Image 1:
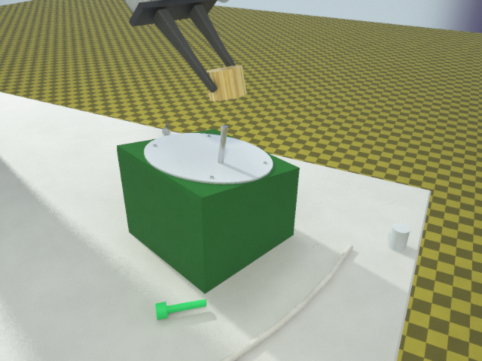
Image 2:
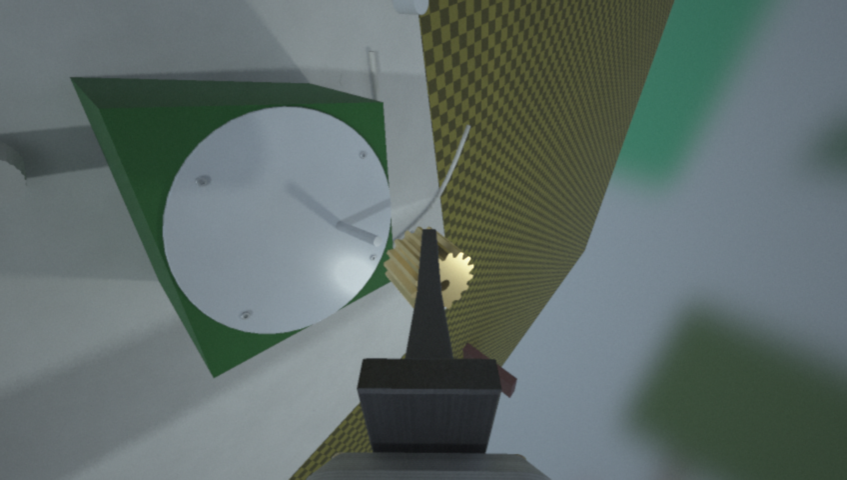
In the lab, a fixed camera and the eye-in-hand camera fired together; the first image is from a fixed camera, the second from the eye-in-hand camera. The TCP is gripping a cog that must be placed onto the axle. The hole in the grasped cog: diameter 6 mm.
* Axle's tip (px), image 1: [224, 126]
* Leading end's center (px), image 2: [414, 256]
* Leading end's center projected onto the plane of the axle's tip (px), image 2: [377, 241]
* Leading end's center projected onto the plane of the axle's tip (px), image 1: [224, 126]
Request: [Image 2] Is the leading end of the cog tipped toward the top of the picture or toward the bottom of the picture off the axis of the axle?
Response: Up
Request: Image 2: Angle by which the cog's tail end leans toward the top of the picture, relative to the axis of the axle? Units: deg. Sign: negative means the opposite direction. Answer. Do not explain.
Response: -16
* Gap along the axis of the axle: 26.7 mm
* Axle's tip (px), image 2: [377, 241]
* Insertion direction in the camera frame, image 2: [-0.74, -0.27, 0.61]
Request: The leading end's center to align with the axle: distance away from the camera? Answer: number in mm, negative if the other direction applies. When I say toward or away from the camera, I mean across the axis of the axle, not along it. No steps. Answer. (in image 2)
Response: 0.0
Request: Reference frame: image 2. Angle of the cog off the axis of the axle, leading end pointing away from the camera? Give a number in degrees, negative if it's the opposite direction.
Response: +7
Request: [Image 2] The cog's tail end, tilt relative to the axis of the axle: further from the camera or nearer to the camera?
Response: Nearer
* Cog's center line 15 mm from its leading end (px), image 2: [432, 274]
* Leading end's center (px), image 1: [228, 96]
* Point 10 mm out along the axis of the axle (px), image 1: [226, 115]
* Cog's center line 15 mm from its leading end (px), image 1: [225, 79]
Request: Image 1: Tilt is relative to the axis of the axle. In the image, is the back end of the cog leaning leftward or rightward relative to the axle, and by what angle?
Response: Leftward, 17°
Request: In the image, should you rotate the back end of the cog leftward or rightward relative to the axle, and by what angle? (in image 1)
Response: Rightward, 17°
